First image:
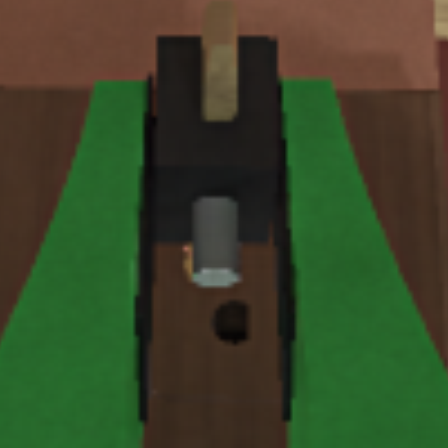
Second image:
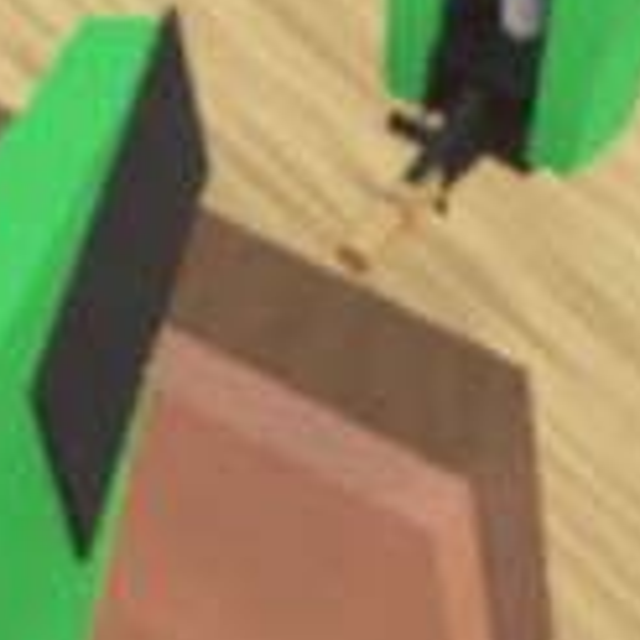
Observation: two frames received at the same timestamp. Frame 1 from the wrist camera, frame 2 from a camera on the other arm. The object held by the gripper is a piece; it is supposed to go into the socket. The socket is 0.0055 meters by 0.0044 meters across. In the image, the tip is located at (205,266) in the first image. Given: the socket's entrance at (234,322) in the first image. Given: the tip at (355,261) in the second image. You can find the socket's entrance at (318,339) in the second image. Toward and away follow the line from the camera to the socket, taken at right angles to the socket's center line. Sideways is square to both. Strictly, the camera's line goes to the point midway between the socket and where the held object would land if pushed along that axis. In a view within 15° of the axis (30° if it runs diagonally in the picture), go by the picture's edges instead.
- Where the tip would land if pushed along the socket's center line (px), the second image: (293,339)
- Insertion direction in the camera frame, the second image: [-0.48, 0.68, -0.56]
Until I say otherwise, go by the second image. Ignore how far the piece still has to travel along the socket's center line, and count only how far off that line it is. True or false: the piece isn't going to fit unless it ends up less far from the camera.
True
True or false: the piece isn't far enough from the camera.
False
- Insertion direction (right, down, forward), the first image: [0.02, 0.47, 0.88]
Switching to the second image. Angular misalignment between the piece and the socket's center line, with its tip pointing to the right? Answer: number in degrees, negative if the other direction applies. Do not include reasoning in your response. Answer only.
-2
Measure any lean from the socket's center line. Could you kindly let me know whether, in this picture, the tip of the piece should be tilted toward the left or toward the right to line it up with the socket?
The tip should be tilted toward the right.
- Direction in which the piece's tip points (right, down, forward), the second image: [-0.51, 0.67, -0.54]
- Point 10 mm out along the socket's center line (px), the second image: (378,264)
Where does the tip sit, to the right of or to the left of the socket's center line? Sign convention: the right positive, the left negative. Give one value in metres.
-0.0019
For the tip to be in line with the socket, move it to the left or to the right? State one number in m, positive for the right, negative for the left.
0.0019
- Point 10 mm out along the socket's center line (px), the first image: (234,289)
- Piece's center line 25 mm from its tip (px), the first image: (212,165)
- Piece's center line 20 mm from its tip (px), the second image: (473,125)
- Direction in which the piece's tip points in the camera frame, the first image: [-0.01, 0.47, 0.88]
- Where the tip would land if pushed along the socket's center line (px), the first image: (206,301)
